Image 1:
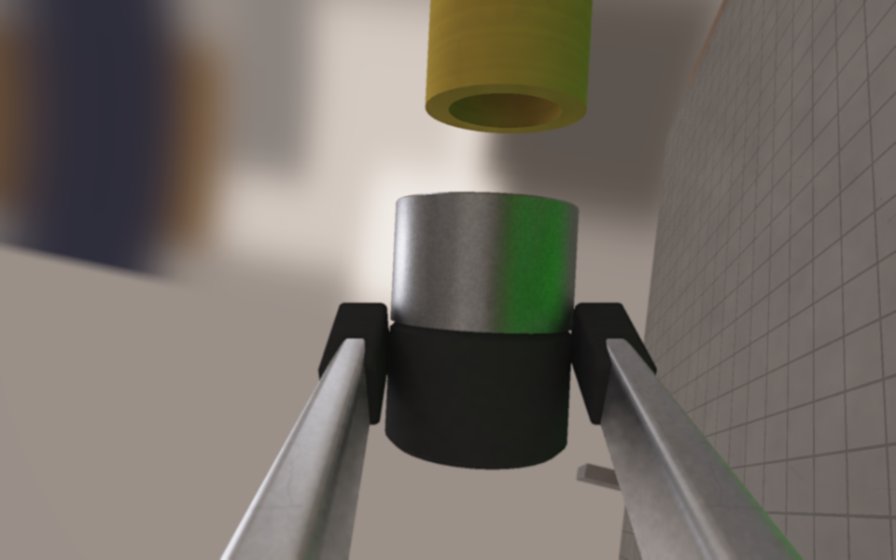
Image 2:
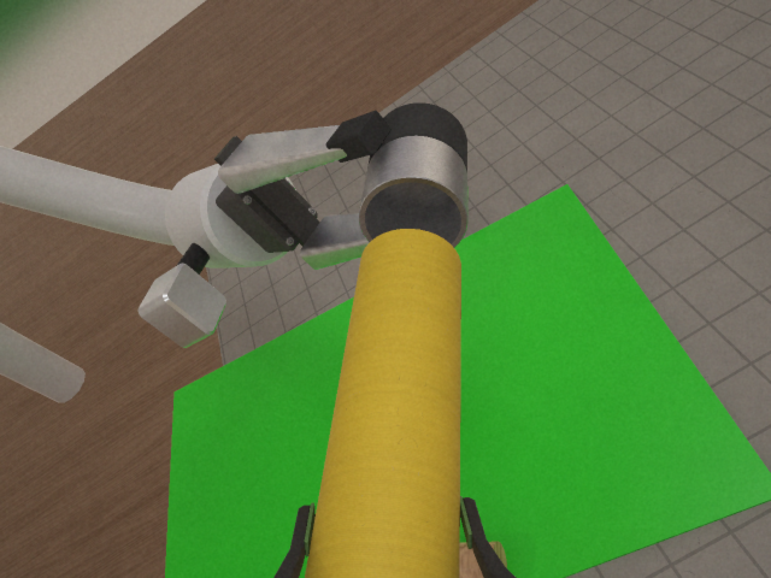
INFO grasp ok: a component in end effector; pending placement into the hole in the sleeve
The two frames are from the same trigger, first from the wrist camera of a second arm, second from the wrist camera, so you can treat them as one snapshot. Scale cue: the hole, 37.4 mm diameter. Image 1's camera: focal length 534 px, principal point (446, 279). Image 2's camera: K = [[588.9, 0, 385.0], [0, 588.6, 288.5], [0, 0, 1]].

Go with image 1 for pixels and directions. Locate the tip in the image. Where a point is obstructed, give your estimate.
(504, 112)

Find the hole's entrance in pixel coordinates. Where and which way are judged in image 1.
(486, 205)

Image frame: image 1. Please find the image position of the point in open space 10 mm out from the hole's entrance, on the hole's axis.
(488, 163)

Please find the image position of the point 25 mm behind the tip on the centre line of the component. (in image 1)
(510, 3)

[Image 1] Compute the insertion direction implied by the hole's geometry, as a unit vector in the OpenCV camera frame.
[-0.05, 1.00, 0.01]

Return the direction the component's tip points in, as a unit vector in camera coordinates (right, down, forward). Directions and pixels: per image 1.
[-0.05, 1.00, 0.01]

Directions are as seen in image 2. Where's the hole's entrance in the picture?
(412, 222)

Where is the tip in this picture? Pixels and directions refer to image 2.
(410, 267)

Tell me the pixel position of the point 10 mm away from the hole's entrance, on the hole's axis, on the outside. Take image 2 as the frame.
(411, 239)

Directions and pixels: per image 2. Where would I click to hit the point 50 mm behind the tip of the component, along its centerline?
(400, 380)

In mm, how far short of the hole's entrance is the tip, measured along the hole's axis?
22 mm

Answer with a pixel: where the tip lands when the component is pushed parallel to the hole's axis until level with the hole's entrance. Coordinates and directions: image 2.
(414, 228)

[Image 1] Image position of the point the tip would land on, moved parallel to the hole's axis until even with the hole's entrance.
(499, 205)

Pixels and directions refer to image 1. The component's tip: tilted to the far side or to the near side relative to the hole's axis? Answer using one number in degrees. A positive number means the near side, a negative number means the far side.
0

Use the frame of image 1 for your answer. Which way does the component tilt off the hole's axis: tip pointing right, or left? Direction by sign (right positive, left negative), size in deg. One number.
0

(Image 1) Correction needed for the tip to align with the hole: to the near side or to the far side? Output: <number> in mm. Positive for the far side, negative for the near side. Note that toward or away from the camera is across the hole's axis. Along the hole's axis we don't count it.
1
